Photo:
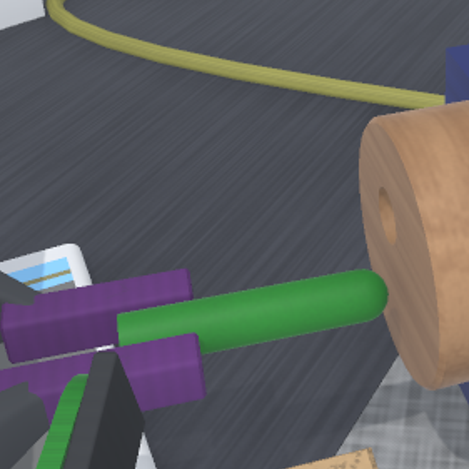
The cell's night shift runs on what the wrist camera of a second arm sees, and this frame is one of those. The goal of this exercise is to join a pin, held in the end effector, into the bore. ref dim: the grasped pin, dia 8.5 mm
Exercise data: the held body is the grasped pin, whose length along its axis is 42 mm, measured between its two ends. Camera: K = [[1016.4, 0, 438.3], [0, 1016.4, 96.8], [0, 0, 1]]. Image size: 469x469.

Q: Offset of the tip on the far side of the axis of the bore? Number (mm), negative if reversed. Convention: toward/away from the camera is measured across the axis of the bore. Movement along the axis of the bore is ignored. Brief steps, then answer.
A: Tip at [387, 290], bore at [387, 215]
Gap along the axis ≈ 2.8 mm
Pushed straight in, it lands at [403, 286]
Its miss has a component of 1.6 px towards the camera
Scale that way ≈ 1.35 px/mm
Offset = 1.6 / 1.35 = 1.2 mm
So: -1.2
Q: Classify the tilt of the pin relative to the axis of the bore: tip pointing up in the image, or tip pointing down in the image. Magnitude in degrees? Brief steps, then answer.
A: Tip at [387, 290]
30 mm back along its center line: [199, 326]
If it were straight, that would be at [200, 333]
The difference has a component of 6.7 px up in the image
At about 6.57 px/mm, that's 6.7 / 6.57 = 1.0 mm
Its tail end leans asin(1.0 / 30) = 2° that way, so its tip points down in the image
So: 2° down
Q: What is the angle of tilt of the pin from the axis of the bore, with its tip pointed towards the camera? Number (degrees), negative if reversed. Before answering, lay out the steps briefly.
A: If it were straight, the pin would be seen about 78° from end-on
It's seen about 80° from end-on
Its tail end leans 80 - 78 = 2° away from the camera, so its tip points towards the camera
So: 2
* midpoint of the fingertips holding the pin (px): [197, 329]
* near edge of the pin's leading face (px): [389, 290]
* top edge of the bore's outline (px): [381, 186]
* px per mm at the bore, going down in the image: 6.1
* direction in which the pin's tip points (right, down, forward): [0.96, -0.14, 0.25]
